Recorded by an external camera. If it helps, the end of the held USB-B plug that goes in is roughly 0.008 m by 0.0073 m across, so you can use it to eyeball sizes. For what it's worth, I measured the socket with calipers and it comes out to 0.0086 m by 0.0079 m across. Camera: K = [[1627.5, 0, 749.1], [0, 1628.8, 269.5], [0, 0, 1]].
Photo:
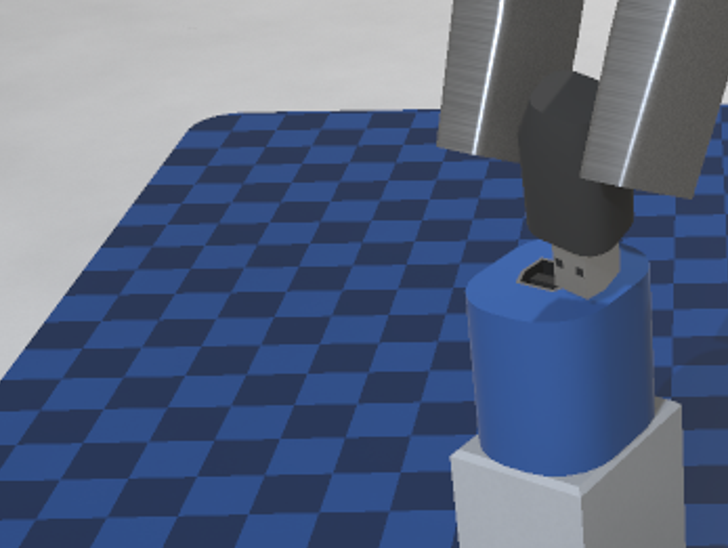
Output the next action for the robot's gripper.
Tilt the held USB-B plug's top 21° to the far side, pivoting on its leading end. Move the held USB-B plug 5.1 mm left and 8.1 mm to the far side. Then guide it straight in.

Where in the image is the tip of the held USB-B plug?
[584, 277]

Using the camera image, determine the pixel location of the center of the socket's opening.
[550, 275]

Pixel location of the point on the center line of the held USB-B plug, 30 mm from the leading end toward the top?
[574, 129]

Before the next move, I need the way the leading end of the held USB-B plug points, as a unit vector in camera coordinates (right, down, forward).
[-0.03, 0.67, 0.74]

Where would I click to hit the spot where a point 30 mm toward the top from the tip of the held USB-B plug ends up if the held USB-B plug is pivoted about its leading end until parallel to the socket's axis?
[573, 87]

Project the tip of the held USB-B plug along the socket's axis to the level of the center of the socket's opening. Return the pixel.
[585, 297]
